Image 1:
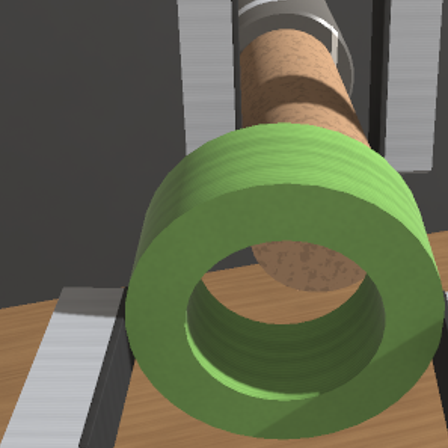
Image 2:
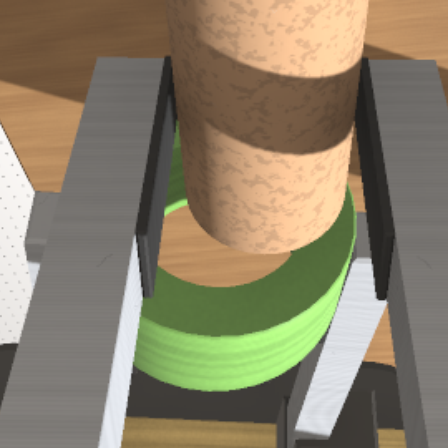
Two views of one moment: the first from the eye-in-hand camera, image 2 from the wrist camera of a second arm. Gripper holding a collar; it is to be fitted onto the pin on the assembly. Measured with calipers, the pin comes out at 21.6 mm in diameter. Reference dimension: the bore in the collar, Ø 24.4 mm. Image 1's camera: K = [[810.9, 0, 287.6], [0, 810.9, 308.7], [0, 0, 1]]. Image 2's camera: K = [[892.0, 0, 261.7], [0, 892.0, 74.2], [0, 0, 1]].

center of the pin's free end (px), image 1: [323, 230]
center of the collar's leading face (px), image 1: [283, 254]
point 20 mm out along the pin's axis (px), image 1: [344, 311]
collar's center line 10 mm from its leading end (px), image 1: [284, 296]
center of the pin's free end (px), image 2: [265, 184]
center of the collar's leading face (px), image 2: [219, 208]
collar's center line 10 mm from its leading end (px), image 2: [216, 245]
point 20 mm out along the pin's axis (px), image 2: [264, 261]
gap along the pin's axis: 5.9 mm
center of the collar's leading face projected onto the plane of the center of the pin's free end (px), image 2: [217, 183]
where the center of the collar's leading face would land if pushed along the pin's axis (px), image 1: [279, 232]

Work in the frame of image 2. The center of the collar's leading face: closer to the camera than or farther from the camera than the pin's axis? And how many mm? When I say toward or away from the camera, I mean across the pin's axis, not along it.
0.3 mm farther

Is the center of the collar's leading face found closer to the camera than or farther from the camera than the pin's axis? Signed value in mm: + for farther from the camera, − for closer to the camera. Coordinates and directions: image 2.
+0.3

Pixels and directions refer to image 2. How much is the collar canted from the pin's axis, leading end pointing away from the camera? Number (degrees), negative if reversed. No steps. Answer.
-1

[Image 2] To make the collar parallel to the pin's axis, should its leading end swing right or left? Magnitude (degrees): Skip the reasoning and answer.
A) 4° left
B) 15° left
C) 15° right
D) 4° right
A

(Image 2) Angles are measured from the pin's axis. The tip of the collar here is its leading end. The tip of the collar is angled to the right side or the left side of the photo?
It is angled to the right side.

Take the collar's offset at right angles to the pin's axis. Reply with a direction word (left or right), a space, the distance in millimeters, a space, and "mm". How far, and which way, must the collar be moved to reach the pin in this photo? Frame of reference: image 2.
right 6.4 mm

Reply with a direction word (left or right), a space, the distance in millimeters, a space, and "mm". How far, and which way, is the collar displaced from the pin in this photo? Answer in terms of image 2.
left 6.4 mm

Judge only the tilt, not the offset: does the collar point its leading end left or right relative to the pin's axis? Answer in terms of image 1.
right

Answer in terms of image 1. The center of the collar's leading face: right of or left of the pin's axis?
left
